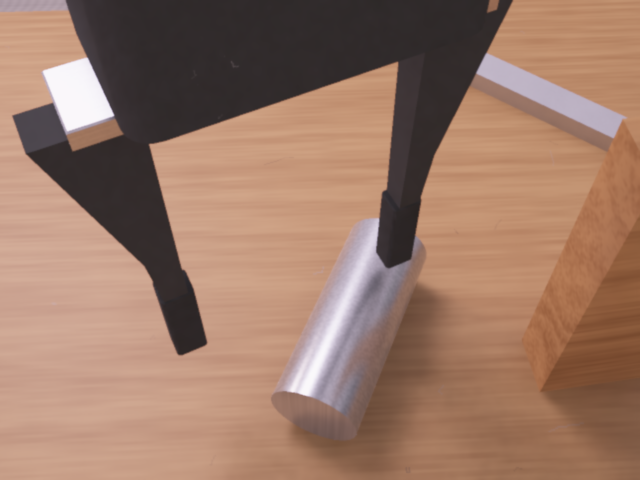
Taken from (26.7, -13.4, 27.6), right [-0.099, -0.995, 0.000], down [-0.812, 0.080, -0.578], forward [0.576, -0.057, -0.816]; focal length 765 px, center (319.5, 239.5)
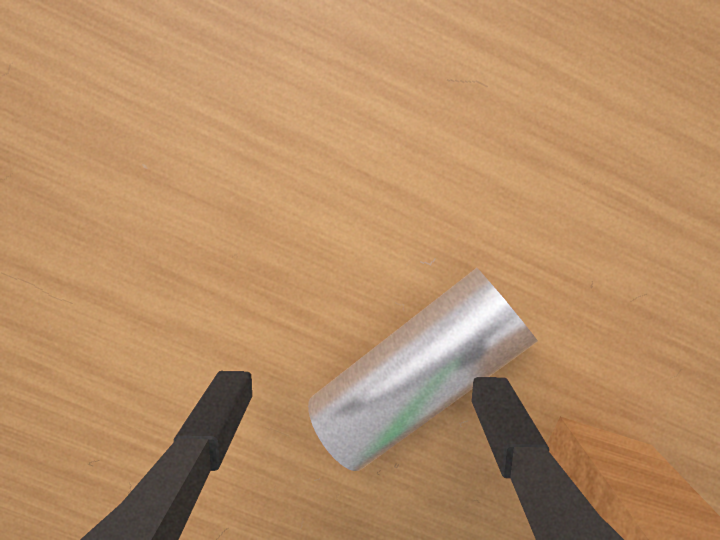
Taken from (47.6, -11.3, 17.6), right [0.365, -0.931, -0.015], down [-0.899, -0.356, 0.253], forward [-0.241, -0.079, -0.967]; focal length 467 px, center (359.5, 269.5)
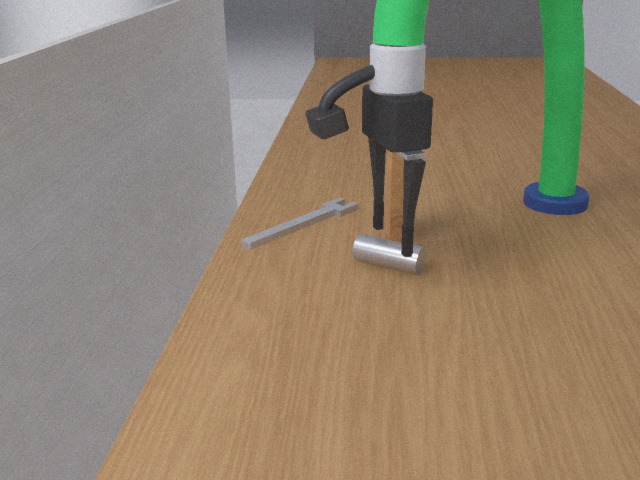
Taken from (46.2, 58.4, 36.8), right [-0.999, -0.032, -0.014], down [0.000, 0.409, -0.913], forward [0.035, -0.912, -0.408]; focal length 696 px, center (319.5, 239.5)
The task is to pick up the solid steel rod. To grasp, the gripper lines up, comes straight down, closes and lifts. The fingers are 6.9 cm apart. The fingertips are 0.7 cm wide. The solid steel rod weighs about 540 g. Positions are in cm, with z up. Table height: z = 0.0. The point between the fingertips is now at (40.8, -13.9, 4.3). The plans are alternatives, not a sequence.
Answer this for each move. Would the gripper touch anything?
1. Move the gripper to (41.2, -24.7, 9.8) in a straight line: No
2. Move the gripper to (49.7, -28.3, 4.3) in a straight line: No
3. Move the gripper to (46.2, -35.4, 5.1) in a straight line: No
